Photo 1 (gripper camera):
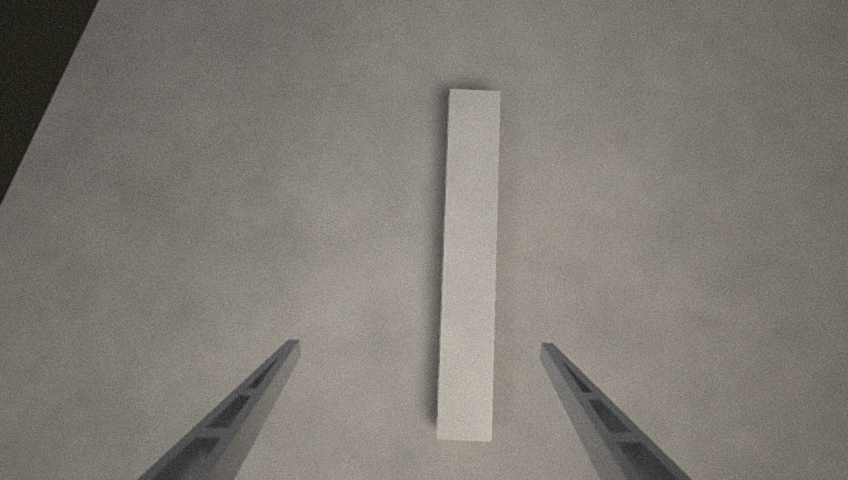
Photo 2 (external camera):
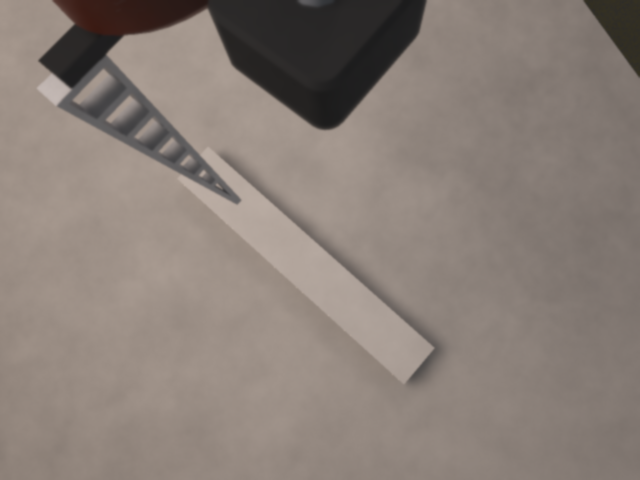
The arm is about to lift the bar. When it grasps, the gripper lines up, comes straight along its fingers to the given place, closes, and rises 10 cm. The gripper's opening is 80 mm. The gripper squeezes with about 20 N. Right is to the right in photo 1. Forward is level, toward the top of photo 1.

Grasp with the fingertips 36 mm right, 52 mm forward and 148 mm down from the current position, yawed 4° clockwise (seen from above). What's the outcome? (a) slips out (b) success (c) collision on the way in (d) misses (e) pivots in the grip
b
